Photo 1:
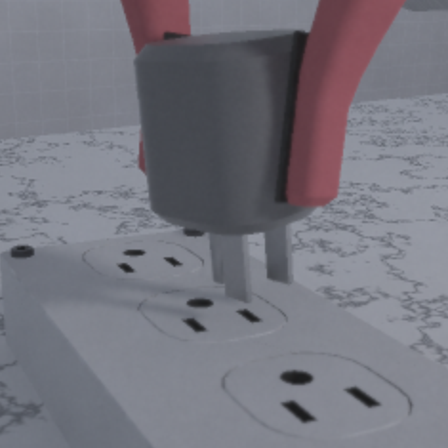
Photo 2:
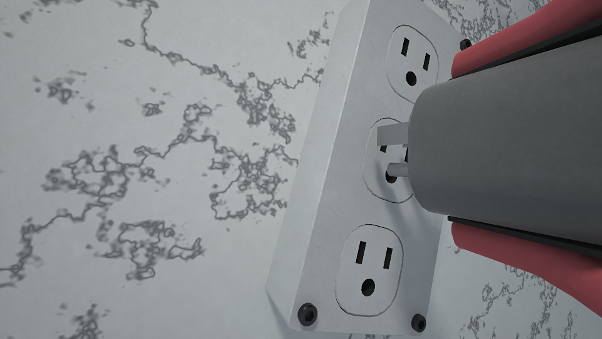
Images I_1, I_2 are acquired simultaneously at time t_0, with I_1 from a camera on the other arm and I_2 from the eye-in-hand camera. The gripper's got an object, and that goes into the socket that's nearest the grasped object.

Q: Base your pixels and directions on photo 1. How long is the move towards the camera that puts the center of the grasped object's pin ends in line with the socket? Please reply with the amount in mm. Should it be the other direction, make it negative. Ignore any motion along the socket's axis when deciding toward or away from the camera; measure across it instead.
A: 3.1
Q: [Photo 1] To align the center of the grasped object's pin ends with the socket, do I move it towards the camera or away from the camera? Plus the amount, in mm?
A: towards, 3.1 mm
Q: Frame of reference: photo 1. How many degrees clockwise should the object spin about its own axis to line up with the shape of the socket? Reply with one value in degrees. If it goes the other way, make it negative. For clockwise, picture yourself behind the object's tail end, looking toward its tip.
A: 18
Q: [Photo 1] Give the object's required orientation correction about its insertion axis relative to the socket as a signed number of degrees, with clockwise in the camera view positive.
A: 18°
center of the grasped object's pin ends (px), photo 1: [242, 285]
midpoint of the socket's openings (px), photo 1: [211, 312]
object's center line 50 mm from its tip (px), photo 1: [224, 45]
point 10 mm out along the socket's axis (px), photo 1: [212, 267]
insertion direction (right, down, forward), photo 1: [-0.01, 0.94, 0.35]
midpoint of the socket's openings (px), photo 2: [394, 160]
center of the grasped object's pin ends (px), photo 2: [390, 152]
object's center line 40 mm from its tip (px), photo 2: [558, 145]
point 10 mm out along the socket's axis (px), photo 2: [417, 158]
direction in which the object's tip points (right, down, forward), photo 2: [-0.47, -0.02, 0.88]
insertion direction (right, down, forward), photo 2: [-0.40, 0.04, 0.92]
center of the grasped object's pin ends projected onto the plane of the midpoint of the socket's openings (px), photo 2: [380, 153]
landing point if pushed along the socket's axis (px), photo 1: [242, 307]
